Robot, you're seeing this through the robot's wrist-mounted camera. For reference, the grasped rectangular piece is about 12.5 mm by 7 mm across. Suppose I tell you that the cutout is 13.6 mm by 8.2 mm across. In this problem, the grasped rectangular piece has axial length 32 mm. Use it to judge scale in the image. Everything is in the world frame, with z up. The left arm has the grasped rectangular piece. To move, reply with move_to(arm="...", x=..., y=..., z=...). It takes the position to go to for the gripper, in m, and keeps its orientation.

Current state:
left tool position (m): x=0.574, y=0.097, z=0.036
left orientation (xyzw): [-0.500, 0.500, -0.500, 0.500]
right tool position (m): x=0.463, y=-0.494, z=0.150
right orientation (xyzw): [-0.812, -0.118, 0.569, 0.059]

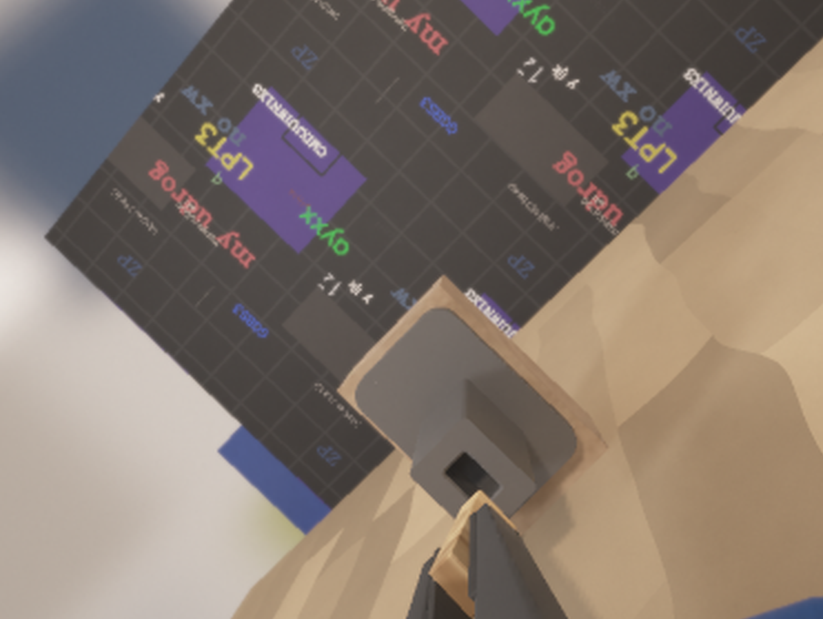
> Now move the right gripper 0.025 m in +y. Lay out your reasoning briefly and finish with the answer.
Now at x=0.463, y=-0.494, z=0.150
Move by x=0.000, y=0.025, z=0.000
x: 0.463 + 0.000 = 0.463
y: -0.494 + 0.025 = -0.469
z: 0.150 + 0.000 = 0.150
=> move_to(arm="right", x=0.463, y=-0.469, z=0.150)
